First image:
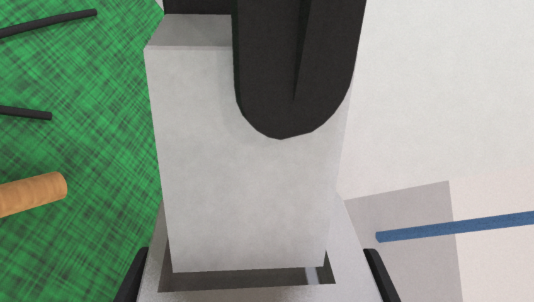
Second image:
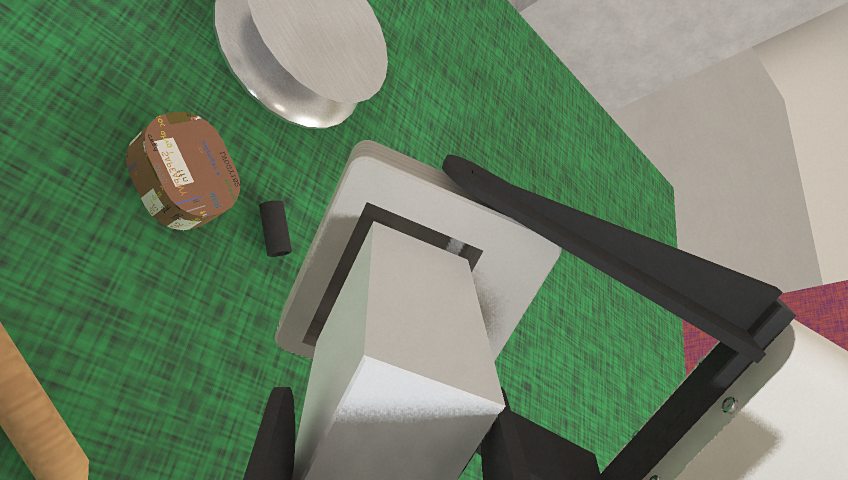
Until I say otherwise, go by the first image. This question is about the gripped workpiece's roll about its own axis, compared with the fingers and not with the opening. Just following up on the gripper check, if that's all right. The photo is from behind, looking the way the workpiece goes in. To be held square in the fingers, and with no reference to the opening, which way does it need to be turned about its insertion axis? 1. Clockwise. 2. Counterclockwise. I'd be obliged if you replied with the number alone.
2
